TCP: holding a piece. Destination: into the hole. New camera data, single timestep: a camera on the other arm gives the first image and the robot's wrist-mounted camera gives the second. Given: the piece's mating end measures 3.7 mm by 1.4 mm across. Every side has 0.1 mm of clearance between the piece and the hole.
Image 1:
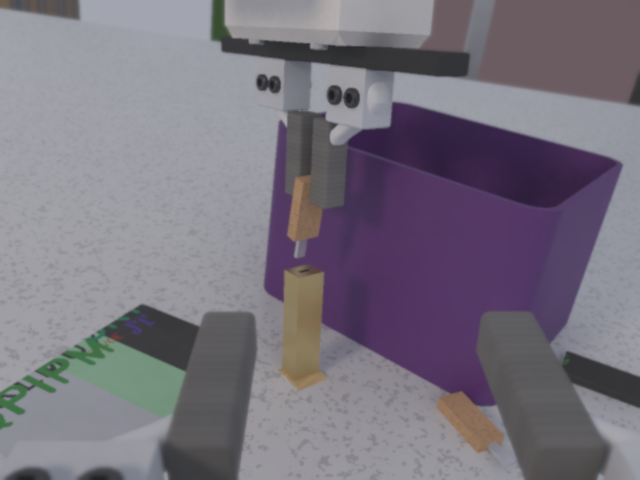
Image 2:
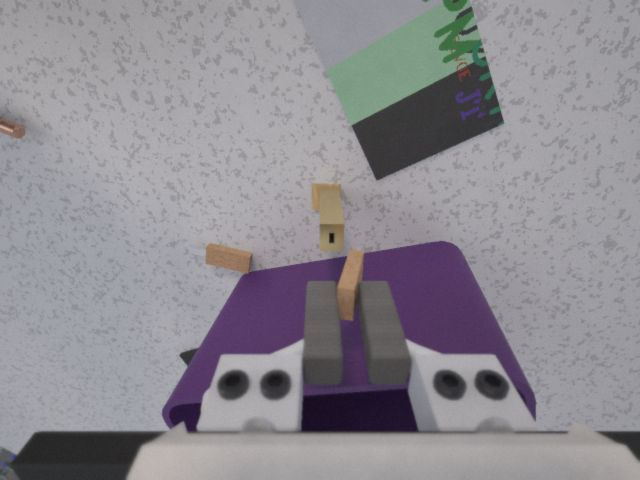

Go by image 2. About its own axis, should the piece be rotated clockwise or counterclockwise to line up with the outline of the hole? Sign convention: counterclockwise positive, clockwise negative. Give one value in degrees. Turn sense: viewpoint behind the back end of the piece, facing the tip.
0

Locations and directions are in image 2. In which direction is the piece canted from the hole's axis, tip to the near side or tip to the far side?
far side

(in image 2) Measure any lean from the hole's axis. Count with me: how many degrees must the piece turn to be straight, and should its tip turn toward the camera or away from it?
4 degrees, toward the camera.

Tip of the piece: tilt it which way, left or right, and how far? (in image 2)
12° to the left

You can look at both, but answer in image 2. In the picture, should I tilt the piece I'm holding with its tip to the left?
Yes

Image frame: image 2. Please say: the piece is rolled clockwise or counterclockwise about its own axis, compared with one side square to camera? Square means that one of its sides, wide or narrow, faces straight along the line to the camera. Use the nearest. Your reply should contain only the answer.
counterclockwise

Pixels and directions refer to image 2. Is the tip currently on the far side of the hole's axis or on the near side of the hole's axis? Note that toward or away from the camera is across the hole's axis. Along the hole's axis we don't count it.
far side

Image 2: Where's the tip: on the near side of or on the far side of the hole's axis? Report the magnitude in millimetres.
far side, 6.4 mm
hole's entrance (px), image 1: (304, 270)
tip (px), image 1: (299, 256)
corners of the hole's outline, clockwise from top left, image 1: (298, 271), (307, 269), (310, 270), (301, 272)
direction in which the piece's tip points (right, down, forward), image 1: [-0.15, 0.85, 0.51]
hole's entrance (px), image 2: (331, 238)
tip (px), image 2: (359, 251)
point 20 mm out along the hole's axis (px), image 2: (333, 268)
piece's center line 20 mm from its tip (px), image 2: (351, 281)
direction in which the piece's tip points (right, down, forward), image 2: [0.22, -0.42, 0.88]
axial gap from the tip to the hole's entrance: 1.2 mm
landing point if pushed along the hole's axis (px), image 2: (358, 250)
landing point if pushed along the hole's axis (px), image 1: (299, 259)
